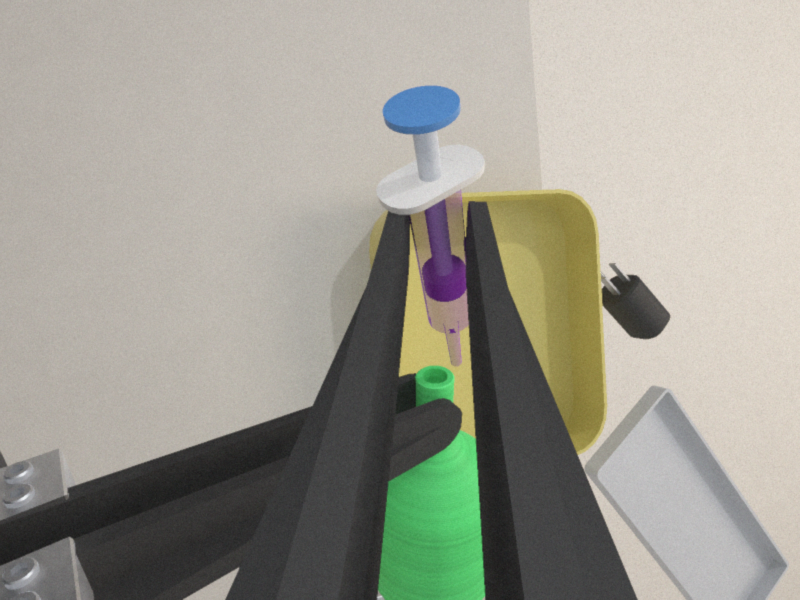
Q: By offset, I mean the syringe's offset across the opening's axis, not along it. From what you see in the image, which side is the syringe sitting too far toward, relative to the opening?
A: The right

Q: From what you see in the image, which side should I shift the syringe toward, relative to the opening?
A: The left

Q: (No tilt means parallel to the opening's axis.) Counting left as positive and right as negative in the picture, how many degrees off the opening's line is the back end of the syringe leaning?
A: 6.2°

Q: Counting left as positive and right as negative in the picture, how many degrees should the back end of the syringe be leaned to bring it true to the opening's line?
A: -6.2°

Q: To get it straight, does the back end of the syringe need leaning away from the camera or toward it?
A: Away from the camera
